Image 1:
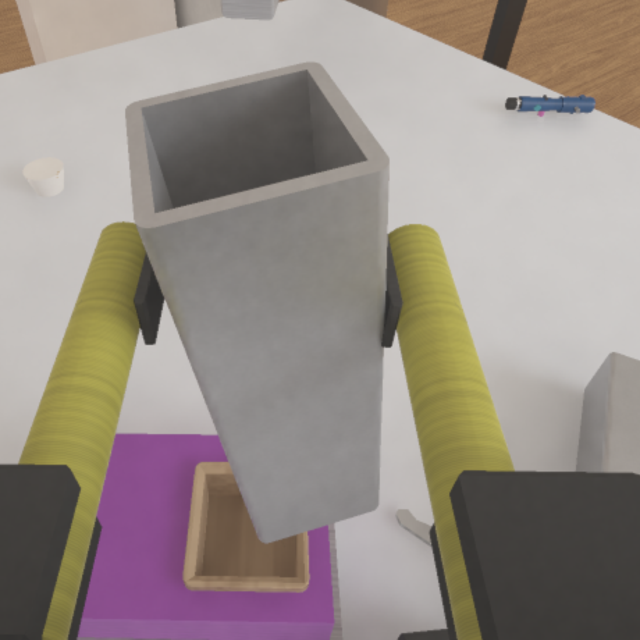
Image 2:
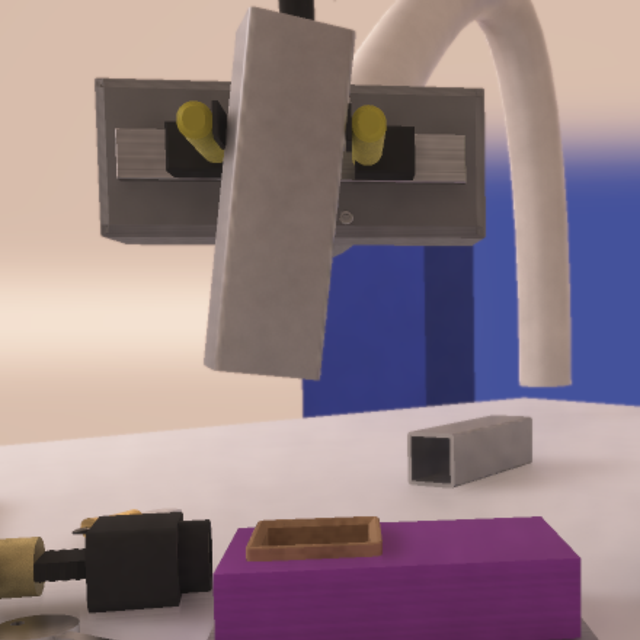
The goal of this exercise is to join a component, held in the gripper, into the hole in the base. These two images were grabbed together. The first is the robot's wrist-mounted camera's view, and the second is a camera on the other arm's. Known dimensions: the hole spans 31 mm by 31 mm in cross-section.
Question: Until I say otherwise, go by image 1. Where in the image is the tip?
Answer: [303, 466]
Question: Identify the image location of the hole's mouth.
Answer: [248, 519]
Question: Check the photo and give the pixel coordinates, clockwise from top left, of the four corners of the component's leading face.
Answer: [235, 429], [340, 399], [382, 508], [259, 545]
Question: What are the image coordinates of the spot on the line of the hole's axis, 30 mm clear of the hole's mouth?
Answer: [245, 478]
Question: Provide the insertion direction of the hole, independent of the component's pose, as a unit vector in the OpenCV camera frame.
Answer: [0.00, 0.74, 0.68]
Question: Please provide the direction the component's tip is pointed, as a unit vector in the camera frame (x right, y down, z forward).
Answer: [0.13, 0.72, 0.68]
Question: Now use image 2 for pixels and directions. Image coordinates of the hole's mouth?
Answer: [316, 530]
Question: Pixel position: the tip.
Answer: [260, 372]
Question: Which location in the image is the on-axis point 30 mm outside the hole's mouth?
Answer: [314, 430]
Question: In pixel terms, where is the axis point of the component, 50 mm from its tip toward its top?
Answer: [277, 202]
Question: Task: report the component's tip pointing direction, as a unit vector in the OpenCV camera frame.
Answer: [-0.11, 0.99, 0.05]
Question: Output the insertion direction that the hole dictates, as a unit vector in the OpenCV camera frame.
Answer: [0.01, 1.00, 0.08]
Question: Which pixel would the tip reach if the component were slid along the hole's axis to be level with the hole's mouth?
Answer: [264, 529]
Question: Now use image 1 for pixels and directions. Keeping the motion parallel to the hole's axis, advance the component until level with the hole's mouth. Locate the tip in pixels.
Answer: [297, 534]
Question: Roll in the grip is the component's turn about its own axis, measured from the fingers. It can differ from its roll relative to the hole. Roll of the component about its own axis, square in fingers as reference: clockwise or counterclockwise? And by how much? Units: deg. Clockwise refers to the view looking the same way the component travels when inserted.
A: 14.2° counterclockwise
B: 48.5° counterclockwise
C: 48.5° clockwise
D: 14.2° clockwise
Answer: A
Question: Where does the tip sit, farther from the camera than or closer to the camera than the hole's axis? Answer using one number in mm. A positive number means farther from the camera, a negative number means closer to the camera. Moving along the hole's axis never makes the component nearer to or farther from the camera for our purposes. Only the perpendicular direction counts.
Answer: -4.3
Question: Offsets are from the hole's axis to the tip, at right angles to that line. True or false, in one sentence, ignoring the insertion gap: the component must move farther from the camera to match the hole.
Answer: True, it must move farther from the camera.
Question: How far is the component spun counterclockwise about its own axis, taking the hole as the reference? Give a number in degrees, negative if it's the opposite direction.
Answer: 14.2
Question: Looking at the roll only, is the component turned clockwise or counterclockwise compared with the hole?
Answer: counterclockwise
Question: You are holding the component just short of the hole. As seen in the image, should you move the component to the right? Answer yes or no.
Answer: No
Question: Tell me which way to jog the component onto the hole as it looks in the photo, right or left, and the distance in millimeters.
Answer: Left, 15.6 millimeters
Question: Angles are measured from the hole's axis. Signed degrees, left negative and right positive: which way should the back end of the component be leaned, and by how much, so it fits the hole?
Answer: +7.1°
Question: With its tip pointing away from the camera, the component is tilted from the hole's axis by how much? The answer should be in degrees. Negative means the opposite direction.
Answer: 0.8
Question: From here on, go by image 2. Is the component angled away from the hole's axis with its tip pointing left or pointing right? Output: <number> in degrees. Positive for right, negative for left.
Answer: -7.1
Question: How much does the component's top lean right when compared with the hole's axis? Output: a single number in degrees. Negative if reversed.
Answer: 7.1
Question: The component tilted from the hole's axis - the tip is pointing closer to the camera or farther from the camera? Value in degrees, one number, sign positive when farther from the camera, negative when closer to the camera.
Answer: -0.3
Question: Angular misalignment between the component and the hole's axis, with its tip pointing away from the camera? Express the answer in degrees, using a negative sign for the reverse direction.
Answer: -0.3
